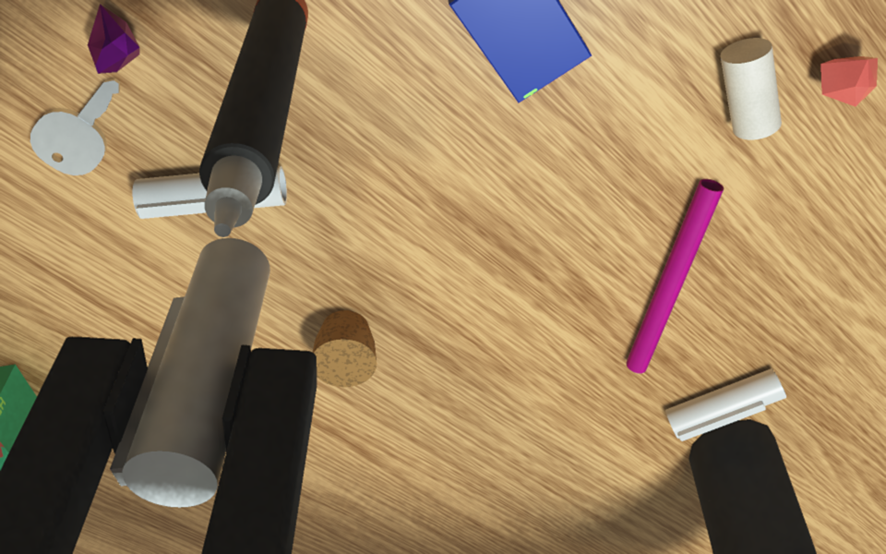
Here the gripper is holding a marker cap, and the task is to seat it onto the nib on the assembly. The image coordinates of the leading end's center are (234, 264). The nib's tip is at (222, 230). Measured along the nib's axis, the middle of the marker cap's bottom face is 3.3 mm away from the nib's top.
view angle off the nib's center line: 36°
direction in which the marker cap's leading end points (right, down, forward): [0.00, -0.64, 0.77]
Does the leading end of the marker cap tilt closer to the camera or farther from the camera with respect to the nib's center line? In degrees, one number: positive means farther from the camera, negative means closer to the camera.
-4
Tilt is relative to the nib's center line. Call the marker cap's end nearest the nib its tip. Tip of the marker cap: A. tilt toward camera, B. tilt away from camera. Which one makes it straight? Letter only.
B
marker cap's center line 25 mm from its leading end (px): (209, 350)
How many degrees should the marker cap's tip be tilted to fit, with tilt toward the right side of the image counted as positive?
-2°
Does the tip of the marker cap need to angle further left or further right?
Further left
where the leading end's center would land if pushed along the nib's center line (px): (237, 255)
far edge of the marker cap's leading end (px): (228, 289)
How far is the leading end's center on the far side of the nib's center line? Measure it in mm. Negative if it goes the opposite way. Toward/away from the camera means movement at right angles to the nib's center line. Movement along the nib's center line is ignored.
6
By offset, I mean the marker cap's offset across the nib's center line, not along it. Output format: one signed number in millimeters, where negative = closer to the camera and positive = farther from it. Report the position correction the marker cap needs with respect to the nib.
-6
